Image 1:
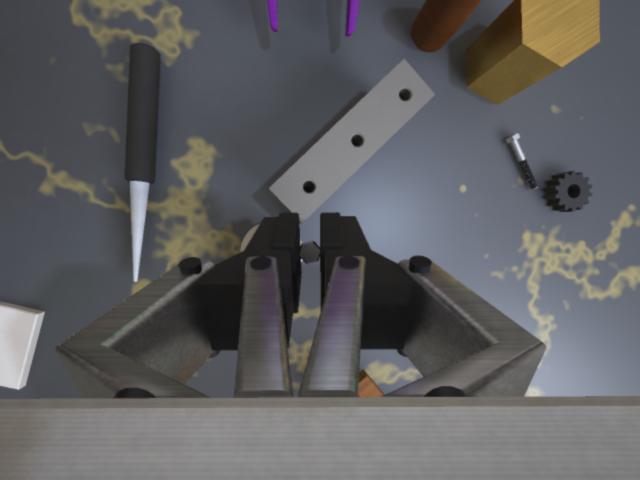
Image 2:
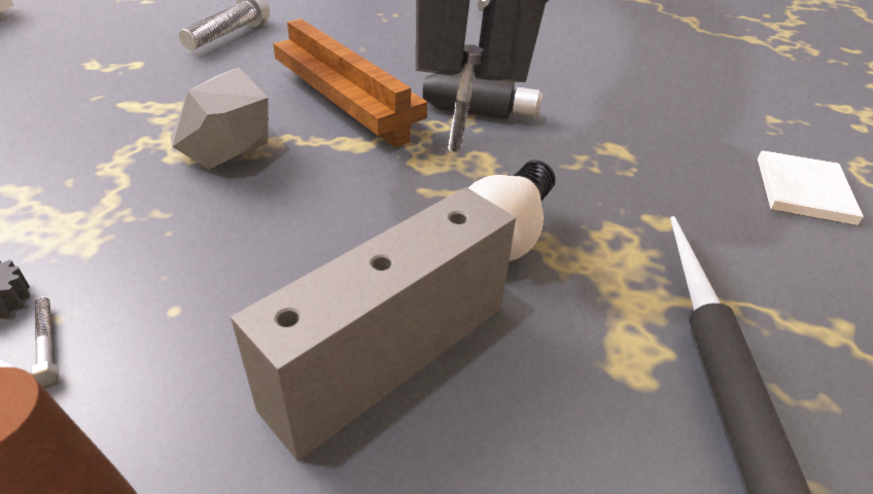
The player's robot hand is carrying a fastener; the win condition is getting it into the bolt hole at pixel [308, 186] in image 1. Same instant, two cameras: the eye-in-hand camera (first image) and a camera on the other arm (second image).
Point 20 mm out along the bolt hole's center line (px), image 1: [312, 179]
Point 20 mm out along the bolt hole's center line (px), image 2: [463, 155]
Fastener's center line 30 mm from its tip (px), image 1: [309, 252]
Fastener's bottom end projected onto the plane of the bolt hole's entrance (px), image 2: [452, 169]
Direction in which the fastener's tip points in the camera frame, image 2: [-0.12, 0.76, 0.64]
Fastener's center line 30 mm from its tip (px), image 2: [471, 52]
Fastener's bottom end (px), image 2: [454, 149]

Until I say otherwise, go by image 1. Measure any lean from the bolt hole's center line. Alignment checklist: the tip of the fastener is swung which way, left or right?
right

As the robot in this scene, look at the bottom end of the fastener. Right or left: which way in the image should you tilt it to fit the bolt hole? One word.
left
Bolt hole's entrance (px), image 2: [458, 217]

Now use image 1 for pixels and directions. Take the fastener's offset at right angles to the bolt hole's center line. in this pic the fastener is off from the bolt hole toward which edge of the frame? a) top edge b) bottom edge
b

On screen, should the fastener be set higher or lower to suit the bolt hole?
higher
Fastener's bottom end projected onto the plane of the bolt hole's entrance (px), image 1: [311, 244]
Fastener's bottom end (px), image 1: [312, 245]
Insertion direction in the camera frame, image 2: [-0.04, 0.76, 0.65]

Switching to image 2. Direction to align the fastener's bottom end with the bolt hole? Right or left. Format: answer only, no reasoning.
Right

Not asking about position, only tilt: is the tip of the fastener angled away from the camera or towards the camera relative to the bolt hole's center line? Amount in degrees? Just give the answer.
0°
